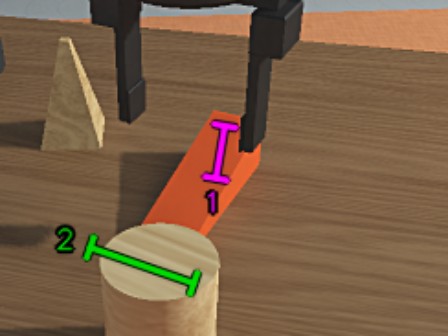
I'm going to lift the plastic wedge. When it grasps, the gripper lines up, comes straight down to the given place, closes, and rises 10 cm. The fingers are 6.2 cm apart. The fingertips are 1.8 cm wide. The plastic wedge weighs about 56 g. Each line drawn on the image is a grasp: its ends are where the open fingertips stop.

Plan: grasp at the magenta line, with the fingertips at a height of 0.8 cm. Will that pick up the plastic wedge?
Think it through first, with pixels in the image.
Open fingertips: (215, 178) and (224, 125)
Way in: a finger hits the plastic wedge at (231, 159).
Answer: No.
